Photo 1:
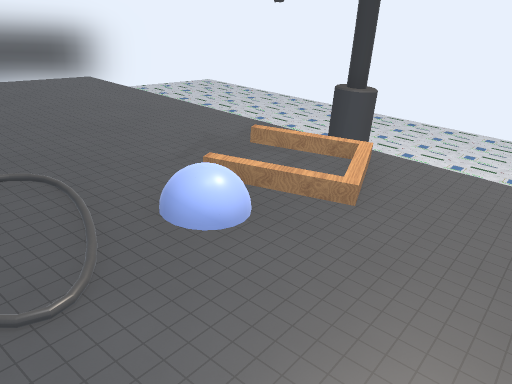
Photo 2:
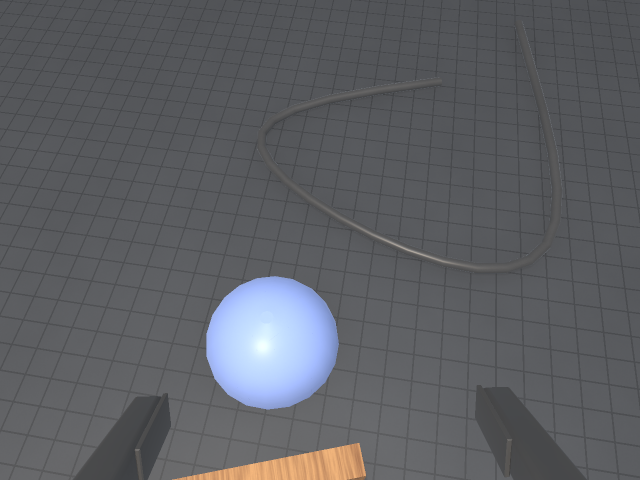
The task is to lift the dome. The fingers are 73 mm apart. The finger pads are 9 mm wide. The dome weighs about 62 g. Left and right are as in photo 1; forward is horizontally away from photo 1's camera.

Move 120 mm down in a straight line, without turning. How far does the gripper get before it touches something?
All the way
